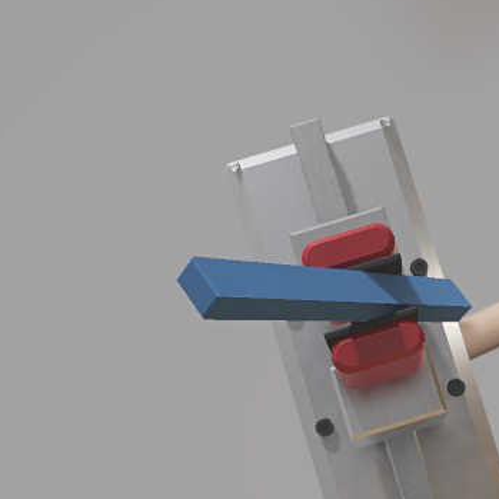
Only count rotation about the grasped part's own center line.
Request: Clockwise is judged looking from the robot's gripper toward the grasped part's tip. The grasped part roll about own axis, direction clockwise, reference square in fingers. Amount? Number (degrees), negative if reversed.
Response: 22
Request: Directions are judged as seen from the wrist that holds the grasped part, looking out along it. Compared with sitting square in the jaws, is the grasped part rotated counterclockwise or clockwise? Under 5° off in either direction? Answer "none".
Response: Clockwise
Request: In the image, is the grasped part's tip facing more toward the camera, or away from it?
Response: Toward
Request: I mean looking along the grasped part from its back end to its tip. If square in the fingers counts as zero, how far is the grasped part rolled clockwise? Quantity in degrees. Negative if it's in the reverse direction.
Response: 22
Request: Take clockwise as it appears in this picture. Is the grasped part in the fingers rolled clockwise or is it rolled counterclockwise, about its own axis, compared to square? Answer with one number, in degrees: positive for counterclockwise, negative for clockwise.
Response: 22
